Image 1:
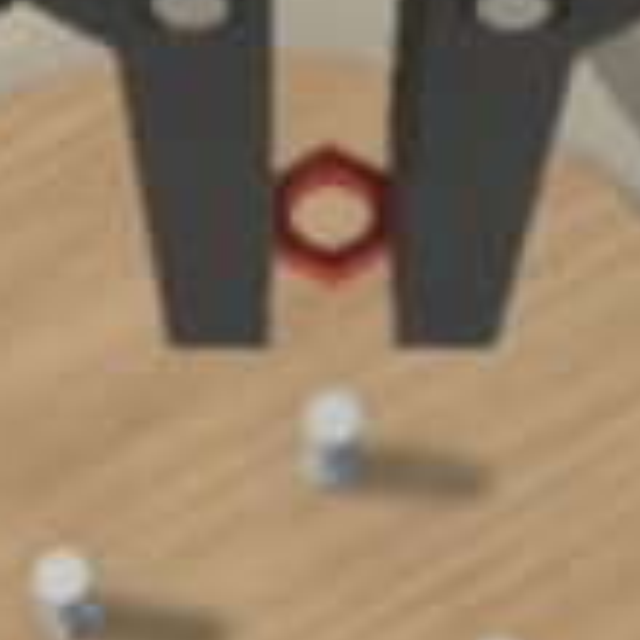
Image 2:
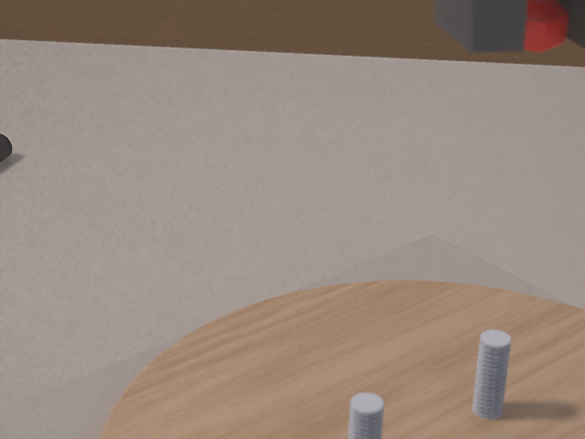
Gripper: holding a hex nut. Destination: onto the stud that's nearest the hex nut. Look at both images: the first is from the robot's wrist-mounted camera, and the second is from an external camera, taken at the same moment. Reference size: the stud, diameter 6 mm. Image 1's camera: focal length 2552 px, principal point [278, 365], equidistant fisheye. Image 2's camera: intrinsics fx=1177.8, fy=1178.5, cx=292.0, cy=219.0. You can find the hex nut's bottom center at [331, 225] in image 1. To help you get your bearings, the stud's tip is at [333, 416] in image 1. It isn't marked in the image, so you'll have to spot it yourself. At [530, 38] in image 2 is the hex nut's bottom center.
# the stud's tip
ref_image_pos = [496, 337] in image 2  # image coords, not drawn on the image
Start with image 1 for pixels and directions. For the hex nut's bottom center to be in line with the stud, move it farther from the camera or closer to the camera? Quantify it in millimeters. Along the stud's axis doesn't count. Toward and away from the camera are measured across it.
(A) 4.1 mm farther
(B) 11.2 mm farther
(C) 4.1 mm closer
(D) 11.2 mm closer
A

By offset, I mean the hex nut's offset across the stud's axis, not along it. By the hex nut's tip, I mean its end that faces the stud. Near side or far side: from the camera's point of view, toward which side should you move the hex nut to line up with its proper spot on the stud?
Far side

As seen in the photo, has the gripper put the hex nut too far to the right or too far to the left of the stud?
It has put it too far to the left.

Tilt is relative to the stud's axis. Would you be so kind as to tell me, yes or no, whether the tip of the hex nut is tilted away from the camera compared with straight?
Yes

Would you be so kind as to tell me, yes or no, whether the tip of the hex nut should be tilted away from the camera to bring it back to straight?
No

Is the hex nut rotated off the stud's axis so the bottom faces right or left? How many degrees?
Right, 1°
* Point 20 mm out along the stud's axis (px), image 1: [338, 349]
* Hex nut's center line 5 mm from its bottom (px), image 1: [330, 207]
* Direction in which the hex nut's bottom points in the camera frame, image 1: [0.02, 0.23, 0.97]
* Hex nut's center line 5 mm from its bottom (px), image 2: [534, 9]
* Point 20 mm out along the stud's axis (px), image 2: [507, 243]
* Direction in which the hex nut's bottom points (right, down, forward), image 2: [-0.01, 0.83, 0.56]
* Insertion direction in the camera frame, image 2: [-0.02, 0.89, 0.45]
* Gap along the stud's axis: 59.7 mm
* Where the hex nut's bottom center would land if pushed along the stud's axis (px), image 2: [493, 349]
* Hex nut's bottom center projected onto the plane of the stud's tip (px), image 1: [317, 453]

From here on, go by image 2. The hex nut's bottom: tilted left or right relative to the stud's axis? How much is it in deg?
Left, 1°
